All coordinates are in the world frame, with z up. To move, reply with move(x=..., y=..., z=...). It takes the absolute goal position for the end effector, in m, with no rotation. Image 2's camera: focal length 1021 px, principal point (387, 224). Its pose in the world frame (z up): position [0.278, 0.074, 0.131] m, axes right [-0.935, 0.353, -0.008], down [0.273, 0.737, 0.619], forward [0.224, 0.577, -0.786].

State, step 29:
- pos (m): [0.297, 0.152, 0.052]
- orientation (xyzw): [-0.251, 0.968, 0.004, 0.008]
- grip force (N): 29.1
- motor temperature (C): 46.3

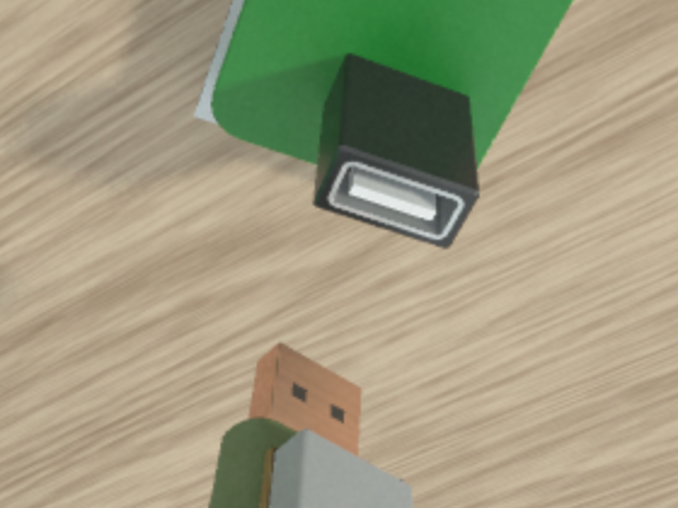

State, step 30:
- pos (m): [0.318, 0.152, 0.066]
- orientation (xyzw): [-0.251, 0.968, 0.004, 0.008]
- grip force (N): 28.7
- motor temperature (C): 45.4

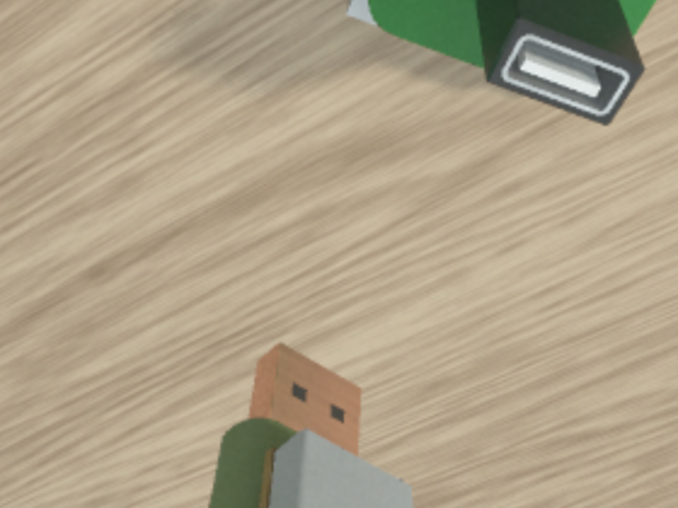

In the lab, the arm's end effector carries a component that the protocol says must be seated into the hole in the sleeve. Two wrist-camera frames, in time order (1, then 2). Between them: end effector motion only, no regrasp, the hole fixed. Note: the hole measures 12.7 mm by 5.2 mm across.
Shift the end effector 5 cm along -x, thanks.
move(x=0.268, y=0.152, z=0.066)
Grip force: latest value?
28.7 N
